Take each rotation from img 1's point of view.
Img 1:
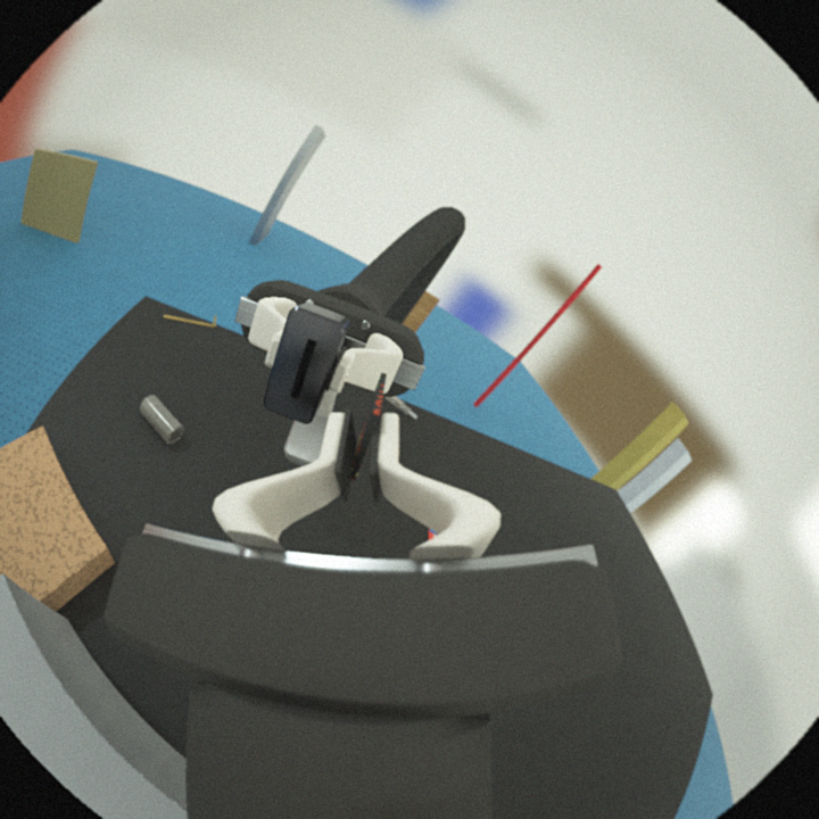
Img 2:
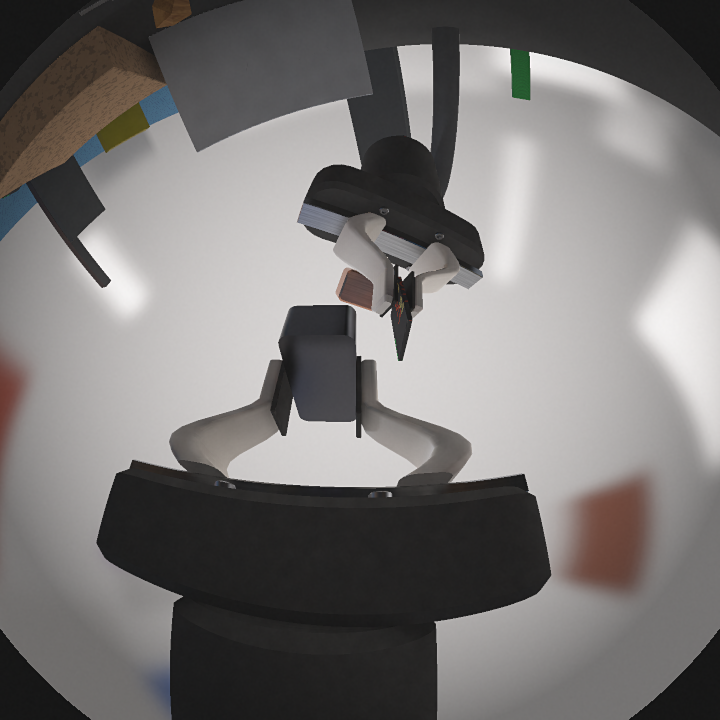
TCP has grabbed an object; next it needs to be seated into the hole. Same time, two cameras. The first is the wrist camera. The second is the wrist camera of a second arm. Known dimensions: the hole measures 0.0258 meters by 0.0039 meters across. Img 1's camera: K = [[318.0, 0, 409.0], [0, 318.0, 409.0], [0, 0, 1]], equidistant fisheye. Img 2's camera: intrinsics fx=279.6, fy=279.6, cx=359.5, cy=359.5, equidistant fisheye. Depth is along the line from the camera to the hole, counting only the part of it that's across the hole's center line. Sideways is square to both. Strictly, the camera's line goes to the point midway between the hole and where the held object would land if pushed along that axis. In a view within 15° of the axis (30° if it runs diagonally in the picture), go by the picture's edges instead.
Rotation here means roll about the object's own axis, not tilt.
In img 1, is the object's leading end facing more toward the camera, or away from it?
away

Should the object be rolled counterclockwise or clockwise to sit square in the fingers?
counterclockwise
